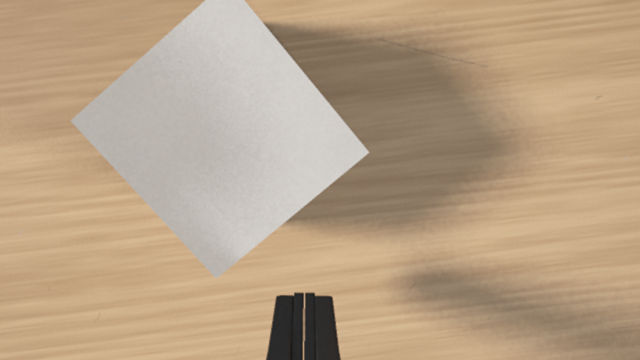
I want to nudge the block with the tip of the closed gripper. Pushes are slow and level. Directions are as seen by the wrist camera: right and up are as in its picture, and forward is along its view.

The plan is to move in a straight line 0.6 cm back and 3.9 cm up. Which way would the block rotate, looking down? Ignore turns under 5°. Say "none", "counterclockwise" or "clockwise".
counterclockwise
